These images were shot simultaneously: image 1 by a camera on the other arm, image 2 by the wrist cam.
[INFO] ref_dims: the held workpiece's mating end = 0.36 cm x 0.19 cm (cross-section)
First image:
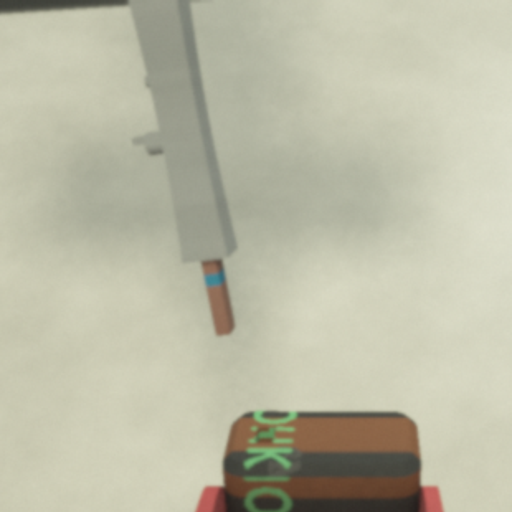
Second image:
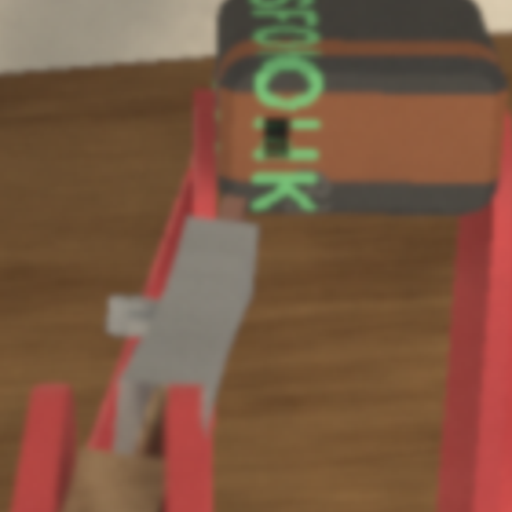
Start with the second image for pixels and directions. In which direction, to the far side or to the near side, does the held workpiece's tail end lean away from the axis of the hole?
Near side
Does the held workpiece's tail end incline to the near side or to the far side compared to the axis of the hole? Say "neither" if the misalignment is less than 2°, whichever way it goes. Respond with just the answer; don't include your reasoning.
Near side
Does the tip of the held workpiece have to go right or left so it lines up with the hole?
Right
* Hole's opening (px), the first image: (265, 434)
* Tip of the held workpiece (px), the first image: (226, 331)
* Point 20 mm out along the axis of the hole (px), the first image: (257, 298)
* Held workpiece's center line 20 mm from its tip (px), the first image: (194, 174)
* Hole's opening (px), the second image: (276, 137)
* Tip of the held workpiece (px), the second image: (233, 215)
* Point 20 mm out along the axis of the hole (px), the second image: (287, 240)
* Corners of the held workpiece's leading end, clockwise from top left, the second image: (224, 194), (246, 197), (242, 237), (220, 234)
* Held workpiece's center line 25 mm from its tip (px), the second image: (194, 326)
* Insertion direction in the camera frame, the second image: [0.01, -0.43, 0.90]
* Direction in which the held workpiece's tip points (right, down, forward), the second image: [0.15, -0.29, 0.94]
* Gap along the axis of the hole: 15.5 mm
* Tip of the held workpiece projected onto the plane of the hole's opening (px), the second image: (229, 138)
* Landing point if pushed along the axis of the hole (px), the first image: (233, 434)
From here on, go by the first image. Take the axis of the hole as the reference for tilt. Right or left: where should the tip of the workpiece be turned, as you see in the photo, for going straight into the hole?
left
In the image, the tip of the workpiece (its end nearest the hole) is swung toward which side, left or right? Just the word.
right
